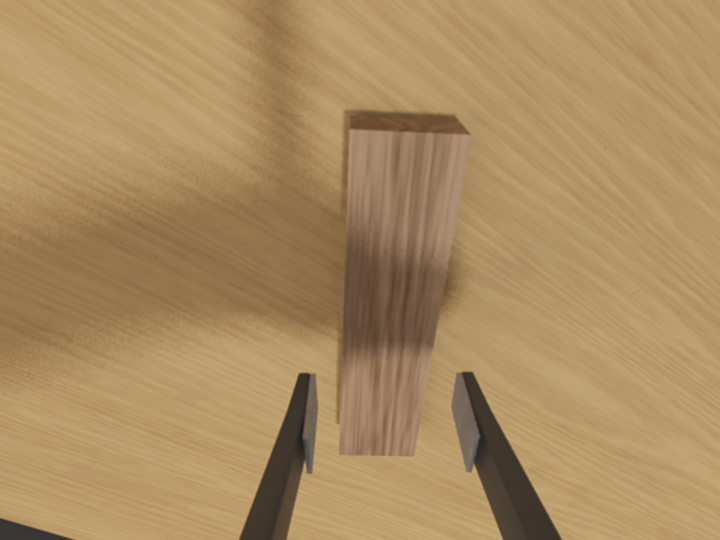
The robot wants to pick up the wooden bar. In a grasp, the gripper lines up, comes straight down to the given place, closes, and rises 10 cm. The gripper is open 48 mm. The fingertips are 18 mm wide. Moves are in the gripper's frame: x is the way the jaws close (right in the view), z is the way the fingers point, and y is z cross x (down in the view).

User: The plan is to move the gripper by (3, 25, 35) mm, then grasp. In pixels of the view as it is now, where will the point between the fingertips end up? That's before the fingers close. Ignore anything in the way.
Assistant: (386, 371)

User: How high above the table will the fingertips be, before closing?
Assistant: 11 mm

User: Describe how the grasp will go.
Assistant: It's held firmly, and lifts cleanly.

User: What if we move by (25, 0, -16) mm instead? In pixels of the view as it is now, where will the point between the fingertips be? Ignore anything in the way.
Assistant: (465, 427)

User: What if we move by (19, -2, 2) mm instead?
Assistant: (438, 380)

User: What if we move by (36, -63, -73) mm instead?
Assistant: (703, 474)

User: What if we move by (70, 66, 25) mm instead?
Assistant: (522, 446)

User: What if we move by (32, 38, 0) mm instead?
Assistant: (463, 455)

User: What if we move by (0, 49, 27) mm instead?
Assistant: (378, 419)
